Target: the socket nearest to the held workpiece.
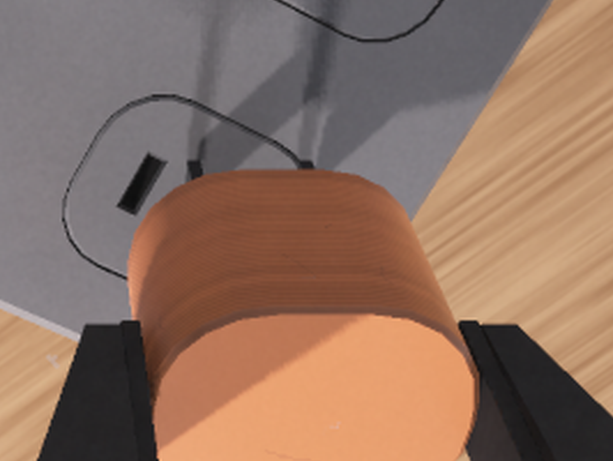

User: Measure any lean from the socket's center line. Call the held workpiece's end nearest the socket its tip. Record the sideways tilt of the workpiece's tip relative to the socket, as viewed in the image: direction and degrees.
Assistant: Right, 7.7°
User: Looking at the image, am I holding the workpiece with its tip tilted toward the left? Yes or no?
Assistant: No
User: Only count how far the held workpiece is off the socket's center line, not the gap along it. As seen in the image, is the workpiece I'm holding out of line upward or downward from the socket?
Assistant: upward
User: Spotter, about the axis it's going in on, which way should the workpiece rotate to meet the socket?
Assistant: Clockwise
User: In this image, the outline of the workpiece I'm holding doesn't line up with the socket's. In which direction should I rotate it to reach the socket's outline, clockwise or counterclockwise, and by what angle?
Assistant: Clockwise, 28.8°.
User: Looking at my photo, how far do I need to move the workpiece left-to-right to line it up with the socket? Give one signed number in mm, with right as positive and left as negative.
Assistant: -6 mm
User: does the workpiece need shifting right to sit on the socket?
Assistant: no
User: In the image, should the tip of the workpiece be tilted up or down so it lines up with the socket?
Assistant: down
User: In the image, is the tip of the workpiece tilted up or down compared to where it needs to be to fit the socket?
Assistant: up
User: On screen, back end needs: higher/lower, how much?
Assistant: Higher, 9.0°
